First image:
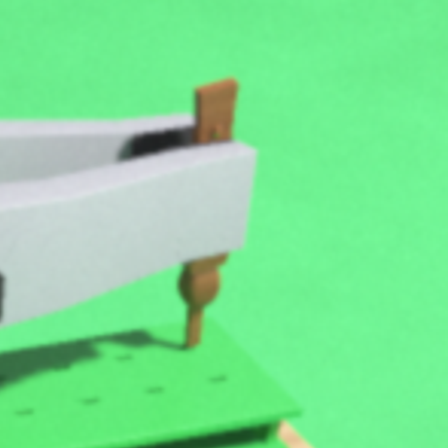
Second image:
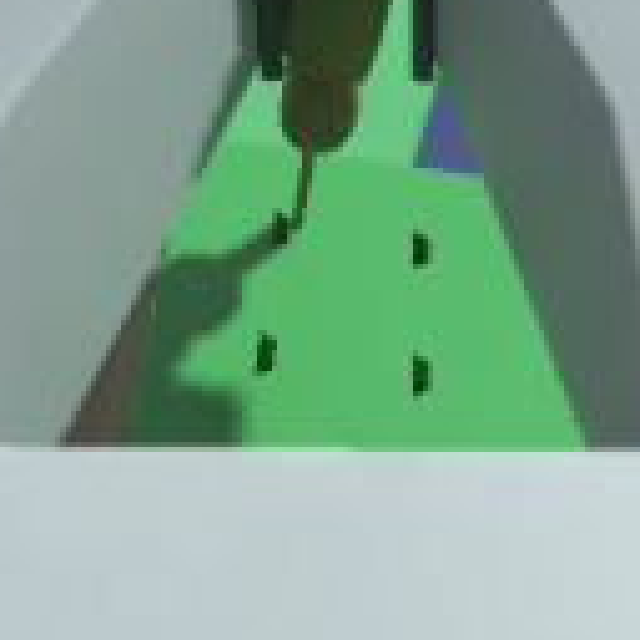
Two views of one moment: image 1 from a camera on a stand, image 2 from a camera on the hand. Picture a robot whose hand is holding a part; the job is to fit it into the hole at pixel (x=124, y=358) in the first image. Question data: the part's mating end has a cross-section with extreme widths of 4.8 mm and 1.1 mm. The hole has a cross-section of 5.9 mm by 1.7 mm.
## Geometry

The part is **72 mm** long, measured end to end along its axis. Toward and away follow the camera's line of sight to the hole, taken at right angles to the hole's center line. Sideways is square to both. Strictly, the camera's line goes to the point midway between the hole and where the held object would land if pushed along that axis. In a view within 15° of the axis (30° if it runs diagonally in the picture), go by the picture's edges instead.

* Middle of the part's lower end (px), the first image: (193, 344)
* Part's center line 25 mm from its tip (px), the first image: (201, 259)
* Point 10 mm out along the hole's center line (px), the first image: (132, 323)
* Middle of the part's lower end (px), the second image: (298, 215)
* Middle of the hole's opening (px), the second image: (266, 354)
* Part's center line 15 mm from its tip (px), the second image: (317, 112)
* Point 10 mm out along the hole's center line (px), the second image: (280, 272)
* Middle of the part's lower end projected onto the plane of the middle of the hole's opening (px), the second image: (296, 227)
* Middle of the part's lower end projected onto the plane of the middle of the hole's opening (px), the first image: (192, 350)
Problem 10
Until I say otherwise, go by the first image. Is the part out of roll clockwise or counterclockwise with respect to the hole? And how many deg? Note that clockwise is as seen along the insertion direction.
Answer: Hard to tell from this view: probably between 18 degrees clockwise and 10 degrees counterclockwise. A closer look or another angle would help.
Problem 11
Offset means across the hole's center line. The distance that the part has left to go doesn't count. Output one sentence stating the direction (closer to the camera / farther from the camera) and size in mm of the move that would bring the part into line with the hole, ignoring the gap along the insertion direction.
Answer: Move it 9.3 mm closer to the camera.
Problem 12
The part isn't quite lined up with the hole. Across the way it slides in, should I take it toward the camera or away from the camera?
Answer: toward
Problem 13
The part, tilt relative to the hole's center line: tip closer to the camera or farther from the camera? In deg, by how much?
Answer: 5 degrees farther
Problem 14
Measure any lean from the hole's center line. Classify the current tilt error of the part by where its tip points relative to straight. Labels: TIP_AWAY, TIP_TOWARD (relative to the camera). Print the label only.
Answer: TIP_AWAY
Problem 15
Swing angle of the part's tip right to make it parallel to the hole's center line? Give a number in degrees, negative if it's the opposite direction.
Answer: -7
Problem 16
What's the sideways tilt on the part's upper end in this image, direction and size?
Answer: Left, 7°
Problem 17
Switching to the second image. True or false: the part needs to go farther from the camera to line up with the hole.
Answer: False
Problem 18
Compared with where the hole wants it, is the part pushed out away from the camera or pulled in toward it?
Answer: Pushed out
